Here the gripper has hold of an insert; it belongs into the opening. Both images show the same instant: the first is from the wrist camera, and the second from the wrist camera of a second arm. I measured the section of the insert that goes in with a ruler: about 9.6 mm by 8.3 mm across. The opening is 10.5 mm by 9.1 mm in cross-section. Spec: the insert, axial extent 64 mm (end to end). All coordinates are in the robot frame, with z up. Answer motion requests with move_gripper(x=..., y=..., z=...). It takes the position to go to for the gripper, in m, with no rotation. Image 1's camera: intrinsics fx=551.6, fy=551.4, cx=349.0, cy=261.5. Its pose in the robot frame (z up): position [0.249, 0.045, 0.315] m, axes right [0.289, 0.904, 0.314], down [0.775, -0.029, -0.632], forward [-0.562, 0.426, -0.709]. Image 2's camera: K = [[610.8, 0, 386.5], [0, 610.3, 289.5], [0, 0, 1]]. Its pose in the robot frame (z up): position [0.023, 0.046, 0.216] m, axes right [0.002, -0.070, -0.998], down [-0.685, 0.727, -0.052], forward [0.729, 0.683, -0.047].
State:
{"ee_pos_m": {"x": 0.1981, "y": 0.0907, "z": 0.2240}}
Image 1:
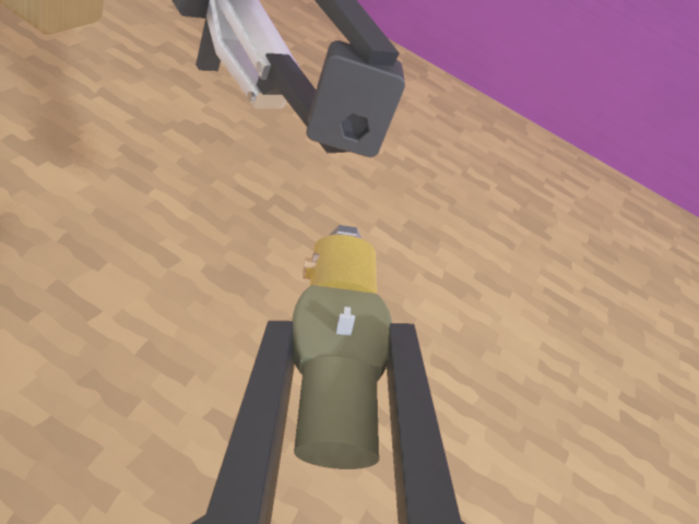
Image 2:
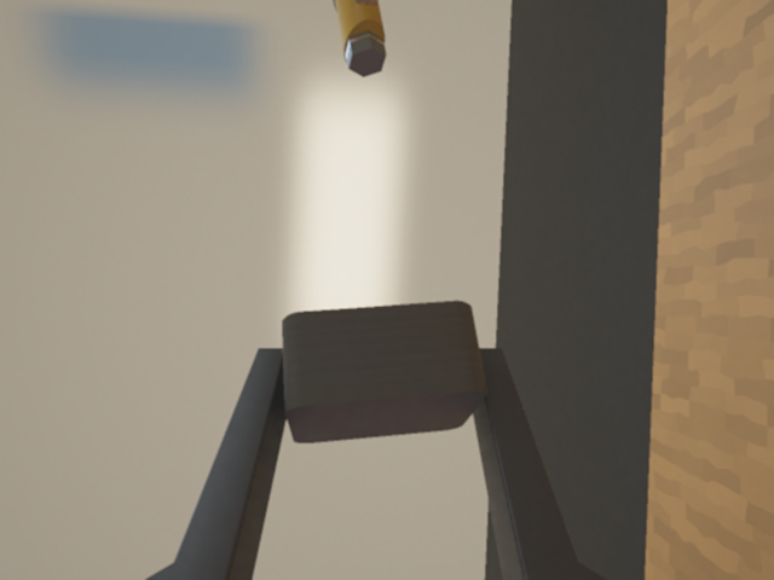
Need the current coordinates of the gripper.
{"x": 0.1981, "y": 0.0907, "z": 0.2240}

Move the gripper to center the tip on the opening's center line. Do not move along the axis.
move_gripper(x=0.1991, y=0.0930, z=0.2229)

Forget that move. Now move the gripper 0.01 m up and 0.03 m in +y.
move_gripper(x=0.1981, y=0.1207, z=0.2340)
